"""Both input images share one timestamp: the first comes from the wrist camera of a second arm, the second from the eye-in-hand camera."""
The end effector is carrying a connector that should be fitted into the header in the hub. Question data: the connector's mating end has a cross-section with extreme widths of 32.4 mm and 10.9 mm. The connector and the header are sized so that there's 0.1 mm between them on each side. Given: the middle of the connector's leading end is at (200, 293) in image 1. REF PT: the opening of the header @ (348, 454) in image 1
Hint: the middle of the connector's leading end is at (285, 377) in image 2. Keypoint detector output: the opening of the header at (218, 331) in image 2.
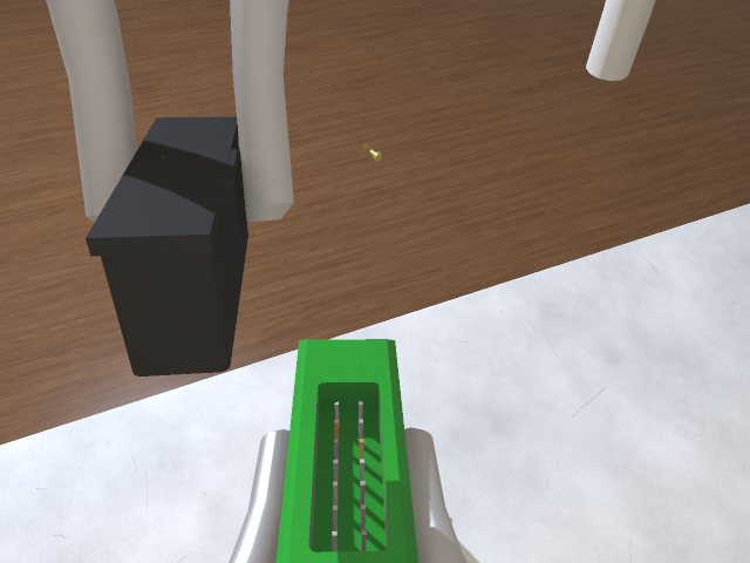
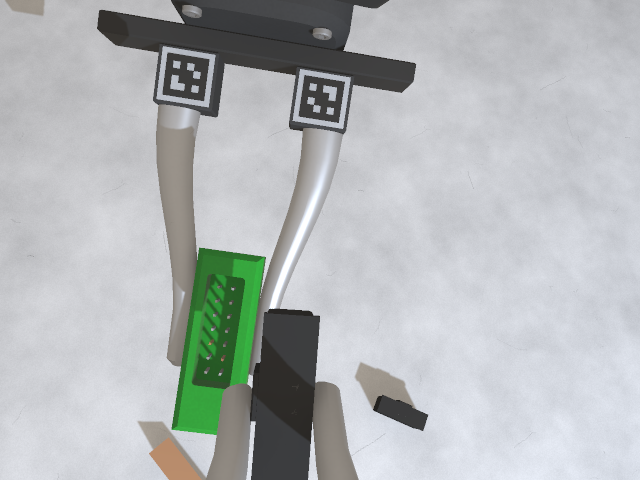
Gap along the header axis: 28.2 mm
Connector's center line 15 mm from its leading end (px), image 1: (182, 193)

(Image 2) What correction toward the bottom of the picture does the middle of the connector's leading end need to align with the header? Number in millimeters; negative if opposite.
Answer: -7.1

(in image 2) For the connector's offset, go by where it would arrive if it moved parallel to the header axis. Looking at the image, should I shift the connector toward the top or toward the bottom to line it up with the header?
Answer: Shift it toward the top of the image.
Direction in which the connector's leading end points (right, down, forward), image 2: [-0.07, 0.03, 1.00]
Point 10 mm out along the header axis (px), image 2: (213, 336)
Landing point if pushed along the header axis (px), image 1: (224, 435)
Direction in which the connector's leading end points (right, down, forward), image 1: [-0.02, 0.83, 0.56]

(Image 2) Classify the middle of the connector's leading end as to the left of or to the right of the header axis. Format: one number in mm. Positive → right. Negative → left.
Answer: 19.4

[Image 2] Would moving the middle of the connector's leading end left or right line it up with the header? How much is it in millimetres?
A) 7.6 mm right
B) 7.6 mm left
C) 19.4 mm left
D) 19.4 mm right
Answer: C
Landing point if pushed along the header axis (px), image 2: (285, 354)

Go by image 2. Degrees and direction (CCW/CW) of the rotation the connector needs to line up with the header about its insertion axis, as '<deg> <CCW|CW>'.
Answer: 4 CW

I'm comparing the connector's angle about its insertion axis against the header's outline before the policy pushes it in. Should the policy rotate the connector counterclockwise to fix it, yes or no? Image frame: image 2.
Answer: No.
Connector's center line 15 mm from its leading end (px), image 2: (285, 394)
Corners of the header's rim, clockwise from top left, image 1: (317, 382), (379, 382), (390, 550), (308, 552)

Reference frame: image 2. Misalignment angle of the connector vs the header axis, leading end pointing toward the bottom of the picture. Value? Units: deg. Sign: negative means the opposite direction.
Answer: 0

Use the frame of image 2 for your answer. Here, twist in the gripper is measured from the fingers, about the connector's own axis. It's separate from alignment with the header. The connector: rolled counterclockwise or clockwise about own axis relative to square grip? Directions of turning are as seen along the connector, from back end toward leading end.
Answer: Clockwise
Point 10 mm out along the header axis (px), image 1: (348, 410)
